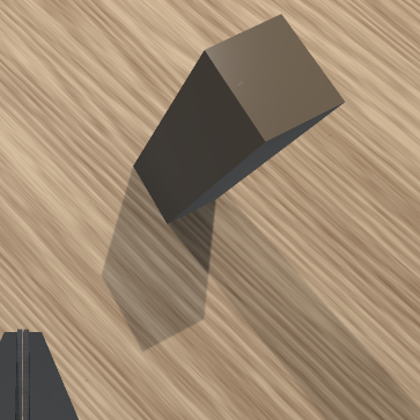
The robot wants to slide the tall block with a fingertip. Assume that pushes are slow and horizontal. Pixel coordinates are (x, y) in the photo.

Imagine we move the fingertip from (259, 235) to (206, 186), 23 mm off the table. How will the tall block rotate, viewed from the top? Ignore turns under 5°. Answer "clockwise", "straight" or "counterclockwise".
straight
